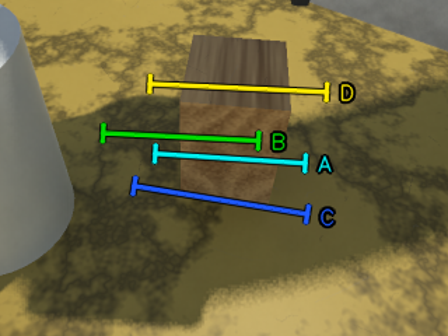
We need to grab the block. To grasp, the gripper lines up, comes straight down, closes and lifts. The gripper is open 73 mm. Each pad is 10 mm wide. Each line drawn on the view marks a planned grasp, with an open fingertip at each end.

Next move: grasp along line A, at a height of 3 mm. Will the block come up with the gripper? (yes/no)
yes
